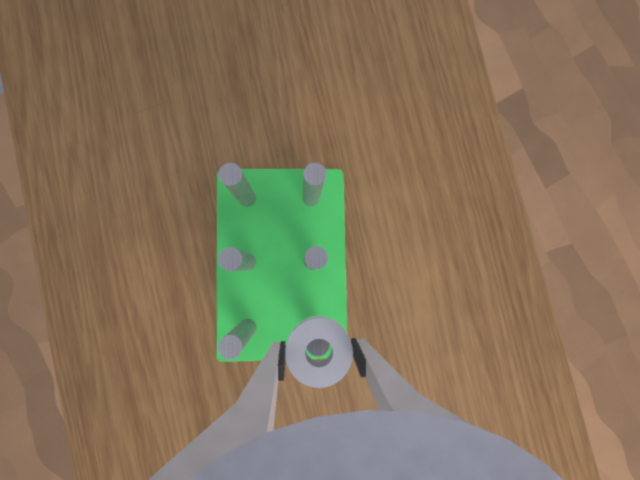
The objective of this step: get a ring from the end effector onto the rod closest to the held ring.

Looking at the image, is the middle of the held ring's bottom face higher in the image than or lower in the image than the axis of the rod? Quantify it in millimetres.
0.2 mm higher

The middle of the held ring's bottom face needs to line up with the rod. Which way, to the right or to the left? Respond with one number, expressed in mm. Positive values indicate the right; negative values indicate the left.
0.1
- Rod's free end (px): [317, 344]
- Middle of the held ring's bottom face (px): [318, 347]
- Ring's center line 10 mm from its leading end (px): [318, 351]
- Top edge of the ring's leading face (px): [318, 315]
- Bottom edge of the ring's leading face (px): [318, 379]

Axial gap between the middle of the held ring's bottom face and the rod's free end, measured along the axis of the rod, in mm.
Can't tell exactly from nearly end-on: probably 0 to 22 mm. A look from the side would help.
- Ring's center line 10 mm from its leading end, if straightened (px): [319, 351]
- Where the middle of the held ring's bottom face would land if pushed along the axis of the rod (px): [317, 344]
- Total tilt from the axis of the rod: 2°
